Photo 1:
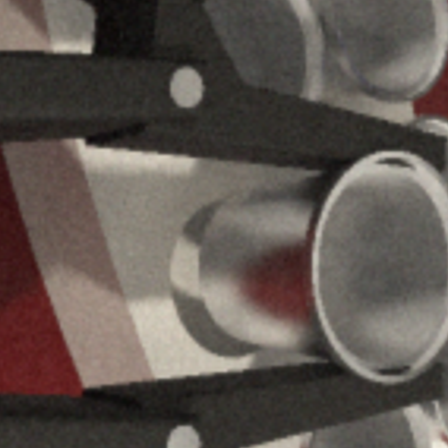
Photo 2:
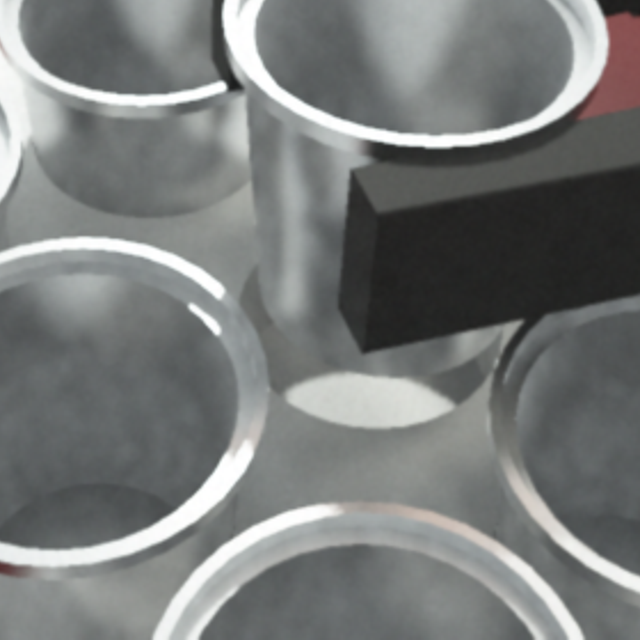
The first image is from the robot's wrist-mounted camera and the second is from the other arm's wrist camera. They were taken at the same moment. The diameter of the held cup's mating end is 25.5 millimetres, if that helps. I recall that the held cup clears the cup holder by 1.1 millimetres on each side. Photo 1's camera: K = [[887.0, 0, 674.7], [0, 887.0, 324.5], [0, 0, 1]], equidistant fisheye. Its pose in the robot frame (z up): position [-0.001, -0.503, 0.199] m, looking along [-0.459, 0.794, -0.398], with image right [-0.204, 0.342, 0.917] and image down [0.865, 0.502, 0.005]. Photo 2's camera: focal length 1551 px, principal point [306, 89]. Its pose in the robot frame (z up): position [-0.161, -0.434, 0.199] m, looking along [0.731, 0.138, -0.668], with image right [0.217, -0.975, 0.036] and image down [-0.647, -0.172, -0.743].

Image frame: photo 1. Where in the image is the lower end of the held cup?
[259, 266]
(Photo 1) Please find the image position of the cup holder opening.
[234, 277]
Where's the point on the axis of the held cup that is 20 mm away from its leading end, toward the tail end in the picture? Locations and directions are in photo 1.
[338, 266]
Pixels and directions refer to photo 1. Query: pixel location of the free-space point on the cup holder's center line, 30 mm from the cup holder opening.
[354, 272]
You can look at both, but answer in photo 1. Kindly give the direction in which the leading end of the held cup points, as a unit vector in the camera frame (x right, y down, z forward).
[-0.91, -0.04, 0.42]
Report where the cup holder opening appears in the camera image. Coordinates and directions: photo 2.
[370, 317]
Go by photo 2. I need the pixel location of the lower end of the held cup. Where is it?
[385, 279]
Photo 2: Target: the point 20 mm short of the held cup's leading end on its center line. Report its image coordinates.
[402, 127]
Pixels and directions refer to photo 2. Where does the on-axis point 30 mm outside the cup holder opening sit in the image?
[390, 104]
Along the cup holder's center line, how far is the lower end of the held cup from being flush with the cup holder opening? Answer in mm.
7.6 mm
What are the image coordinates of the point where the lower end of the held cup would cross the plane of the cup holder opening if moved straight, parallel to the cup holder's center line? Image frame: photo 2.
[380, 327]
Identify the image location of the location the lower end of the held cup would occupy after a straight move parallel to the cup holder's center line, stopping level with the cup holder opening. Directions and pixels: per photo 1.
[232, 268]
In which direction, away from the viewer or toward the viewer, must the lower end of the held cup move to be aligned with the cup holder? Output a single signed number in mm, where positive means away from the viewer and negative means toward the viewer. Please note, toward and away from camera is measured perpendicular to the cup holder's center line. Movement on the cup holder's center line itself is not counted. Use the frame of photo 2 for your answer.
1.3
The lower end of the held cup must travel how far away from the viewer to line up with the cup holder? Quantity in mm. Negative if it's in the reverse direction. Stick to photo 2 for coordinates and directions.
1.3
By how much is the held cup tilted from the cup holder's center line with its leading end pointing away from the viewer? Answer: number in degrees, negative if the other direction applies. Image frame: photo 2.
-3
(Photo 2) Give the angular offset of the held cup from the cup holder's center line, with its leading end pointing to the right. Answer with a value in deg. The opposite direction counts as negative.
0
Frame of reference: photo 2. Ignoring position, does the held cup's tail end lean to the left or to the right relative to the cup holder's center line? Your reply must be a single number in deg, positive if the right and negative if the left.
0
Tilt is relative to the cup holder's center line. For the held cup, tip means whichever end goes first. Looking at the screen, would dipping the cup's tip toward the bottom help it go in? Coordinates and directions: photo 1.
Yes
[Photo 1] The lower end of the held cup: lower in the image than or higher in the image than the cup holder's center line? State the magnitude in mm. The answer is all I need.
1.7 mm higher
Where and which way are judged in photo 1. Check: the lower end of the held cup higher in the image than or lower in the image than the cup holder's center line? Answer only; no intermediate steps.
higher
